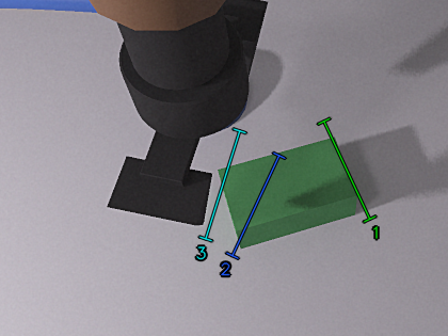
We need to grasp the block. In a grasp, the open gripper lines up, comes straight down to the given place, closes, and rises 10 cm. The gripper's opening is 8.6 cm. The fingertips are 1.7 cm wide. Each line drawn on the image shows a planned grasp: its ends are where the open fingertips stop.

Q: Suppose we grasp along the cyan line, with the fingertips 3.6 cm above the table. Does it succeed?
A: No.
